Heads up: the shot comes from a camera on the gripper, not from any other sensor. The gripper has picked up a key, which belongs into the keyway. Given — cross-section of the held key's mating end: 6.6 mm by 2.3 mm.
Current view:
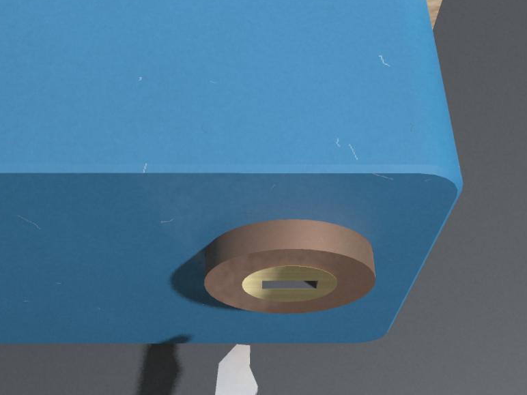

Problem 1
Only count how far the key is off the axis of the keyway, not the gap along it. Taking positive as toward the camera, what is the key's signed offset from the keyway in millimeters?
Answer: -17 mm

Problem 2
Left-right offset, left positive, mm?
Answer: 7 mm

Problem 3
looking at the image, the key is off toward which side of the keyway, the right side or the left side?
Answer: the left side

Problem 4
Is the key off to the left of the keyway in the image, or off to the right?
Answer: It's off to the left.

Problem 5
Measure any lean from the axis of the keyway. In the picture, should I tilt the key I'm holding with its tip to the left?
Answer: Yes

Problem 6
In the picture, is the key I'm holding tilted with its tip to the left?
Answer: No

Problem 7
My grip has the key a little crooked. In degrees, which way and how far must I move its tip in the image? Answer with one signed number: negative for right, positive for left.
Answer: 5.3°
